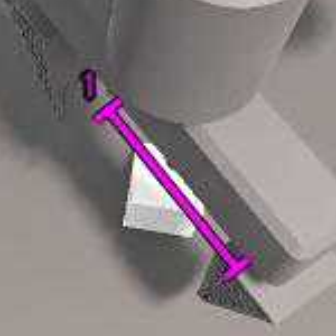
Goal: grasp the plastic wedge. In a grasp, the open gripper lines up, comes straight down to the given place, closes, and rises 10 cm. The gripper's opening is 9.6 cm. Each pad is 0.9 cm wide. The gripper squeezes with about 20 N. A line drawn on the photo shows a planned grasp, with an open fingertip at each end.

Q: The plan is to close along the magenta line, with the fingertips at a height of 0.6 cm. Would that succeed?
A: No.
